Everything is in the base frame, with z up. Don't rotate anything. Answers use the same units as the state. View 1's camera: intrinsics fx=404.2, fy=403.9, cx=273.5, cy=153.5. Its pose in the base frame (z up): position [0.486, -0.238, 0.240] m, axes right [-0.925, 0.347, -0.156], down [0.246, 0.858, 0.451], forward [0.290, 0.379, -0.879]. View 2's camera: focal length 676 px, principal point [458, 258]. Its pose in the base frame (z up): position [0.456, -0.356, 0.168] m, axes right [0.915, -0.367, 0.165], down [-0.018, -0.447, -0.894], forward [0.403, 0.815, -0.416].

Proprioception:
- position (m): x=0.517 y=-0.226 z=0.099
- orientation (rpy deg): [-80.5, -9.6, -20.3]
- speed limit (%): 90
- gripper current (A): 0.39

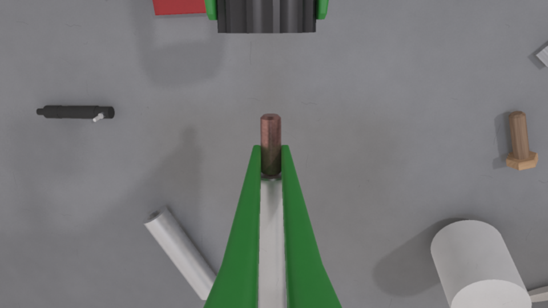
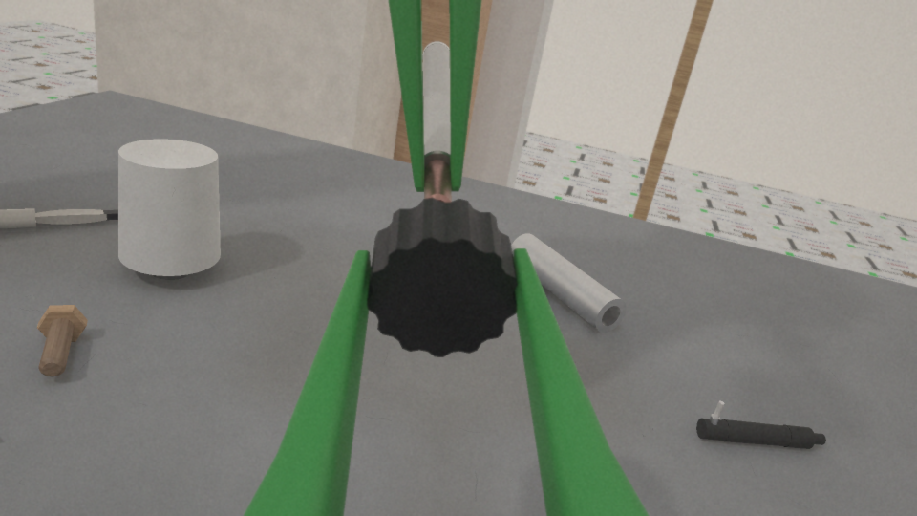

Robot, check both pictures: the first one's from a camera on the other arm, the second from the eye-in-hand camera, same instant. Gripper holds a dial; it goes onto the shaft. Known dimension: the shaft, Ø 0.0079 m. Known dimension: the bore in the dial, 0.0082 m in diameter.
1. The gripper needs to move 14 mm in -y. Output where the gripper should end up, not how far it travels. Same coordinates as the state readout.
x=0.517 y=-0.240 z=0.099

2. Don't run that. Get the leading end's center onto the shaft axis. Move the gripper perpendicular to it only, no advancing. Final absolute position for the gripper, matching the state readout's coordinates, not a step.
x=0.517 y=-0.225 z=0.095

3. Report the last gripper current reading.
0.39 A
